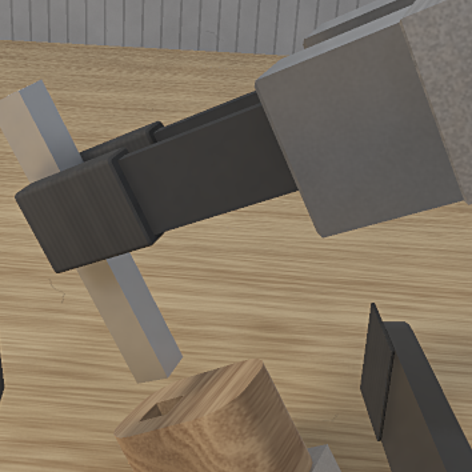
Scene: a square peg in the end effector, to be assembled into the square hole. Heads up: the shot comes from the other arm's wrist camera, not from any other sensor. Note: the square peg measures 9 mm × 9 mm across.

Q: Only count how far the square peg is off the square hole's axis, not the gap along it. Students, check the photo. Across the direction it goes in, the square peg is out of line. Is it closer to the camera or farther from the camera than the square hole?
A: Closer
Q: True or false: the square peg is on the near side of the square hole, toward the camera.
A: True
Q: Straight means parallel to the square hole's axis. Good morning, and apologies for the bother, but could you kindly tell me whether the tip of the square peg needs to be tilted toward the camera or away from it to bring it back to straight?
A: Toward
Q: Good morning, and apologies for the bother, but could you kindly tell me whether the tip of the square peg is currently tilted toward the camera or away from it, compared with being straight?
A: Away
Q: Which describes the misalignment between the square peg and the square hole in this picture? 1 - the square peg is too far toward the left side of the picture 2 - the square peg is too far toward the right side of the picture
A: 2
